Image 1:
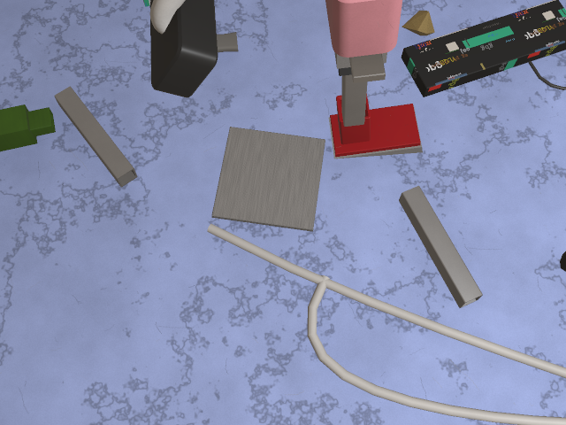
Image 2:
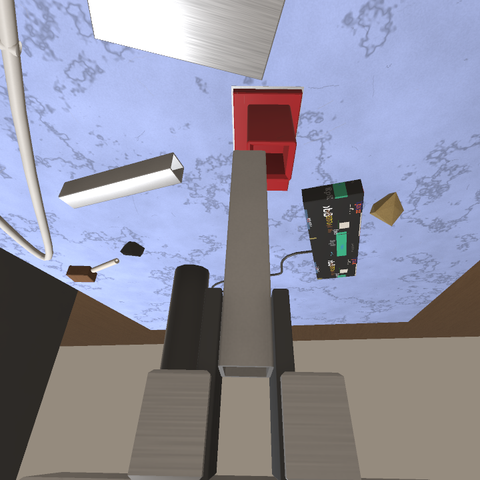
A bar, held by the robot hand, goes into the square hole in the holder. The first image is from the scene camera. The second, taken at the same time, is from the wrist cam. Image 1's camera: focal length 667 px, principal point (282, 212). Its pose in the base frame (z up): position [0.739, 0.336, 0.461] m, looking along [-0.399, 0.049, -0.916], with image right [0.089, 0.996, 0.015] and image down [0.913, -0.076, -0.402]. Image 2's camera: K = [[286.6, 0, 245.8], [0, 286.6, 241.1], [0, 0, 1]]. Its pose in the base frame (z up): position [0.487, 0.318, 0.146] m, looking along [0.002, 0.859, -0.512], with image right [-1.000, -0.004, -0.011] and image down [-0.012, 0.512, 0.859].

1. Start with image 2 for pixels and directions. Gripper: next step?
Swing the bar's rear end 3° toward the viewer, pivoting on its leading end. Shift the bar 0.010 m to the right and 0.002 m away from the viewer. Then push it straight in.
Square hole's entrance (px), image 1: (353, 106)
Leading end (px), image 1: (352, 116)
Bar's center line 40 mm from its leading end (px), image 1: (354, 85)
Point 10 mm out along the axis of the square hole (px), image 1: (352, 99)
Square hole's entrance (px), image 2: (270, 162)
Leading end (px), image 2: (249, 163)
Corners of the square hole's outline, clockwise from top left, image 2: (253, 147), (289, 147), (285, 176), (252, 176)
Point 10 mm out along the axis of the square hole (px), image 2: (271, 175)
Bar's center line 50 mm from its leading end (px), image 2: (247, 250)
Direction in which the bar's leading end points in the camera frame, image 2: [0.02, -0.81, 0.59]
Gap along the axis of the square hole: 0.003 m
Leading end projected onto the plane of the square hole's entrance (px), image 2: (249, 159)
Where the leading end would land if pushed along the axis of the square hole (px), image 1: (353, 118)
